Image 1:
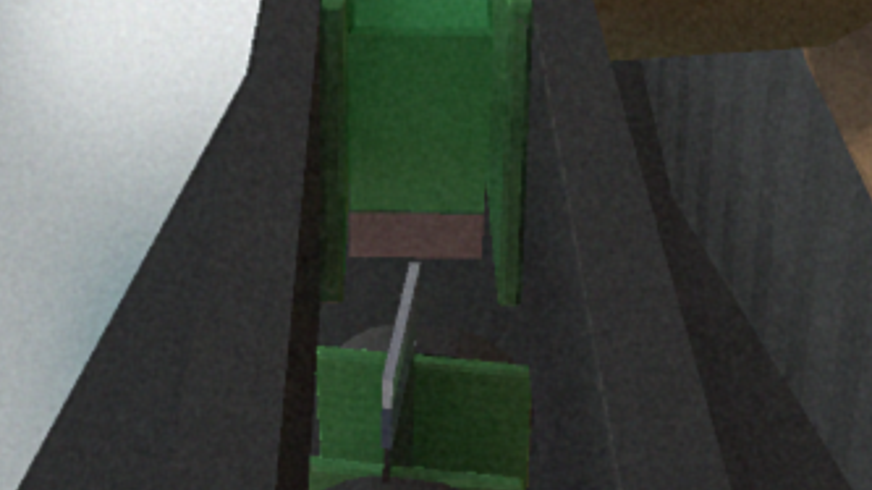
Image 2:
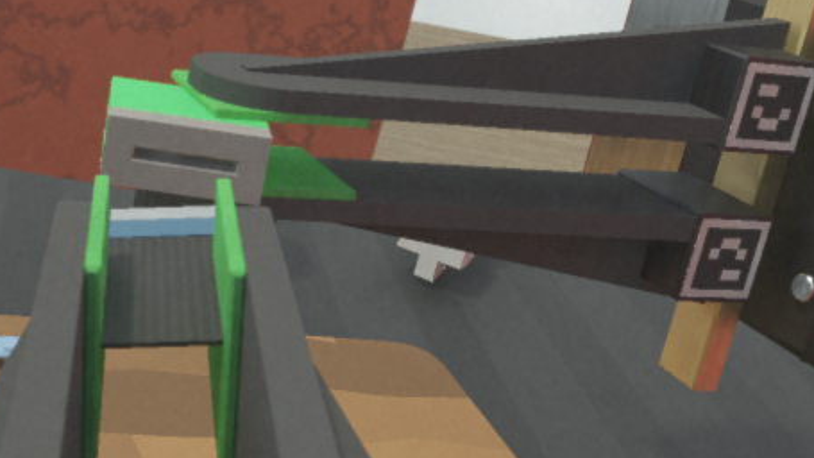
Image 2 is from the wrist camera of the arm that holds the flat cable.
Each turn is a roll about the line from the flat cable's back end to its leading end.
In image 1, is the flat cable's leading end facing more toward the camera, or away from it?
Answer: toward
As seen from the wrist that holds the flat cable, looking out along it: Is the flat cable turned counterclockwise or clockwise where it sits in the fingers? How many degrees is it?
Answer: 4 degrees counterclockwise
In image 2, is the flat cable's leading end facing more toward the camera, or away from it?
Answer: away
